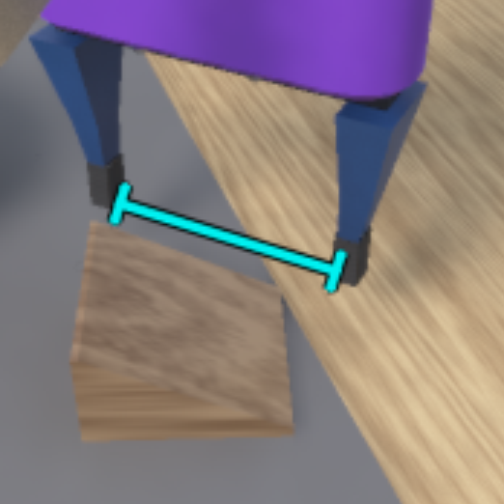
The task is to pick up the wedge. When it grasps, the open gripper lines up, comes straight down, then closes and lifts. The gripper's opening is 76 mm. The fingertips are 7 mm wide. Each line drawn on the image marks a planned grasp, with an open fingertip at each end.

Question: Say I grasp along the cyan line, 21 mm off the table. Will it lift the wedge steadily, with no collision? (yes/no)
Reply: no
